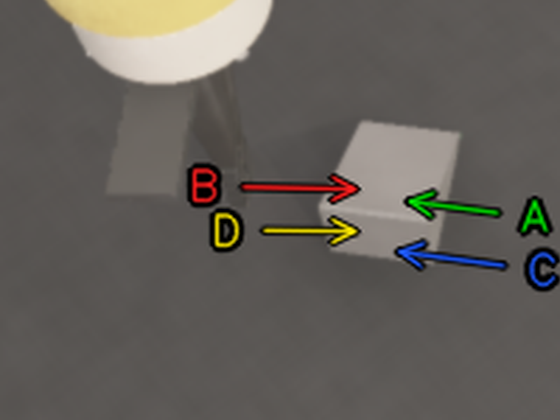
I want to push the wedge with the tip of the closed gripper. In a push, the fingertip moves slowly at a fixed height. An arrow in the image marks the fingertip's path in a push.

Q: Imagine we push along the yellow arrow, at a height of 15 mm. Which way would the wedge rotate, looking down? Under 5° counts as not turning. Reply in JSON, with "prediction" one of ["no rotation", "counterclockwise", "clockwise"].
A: {"prediction": "counterclockwise"}
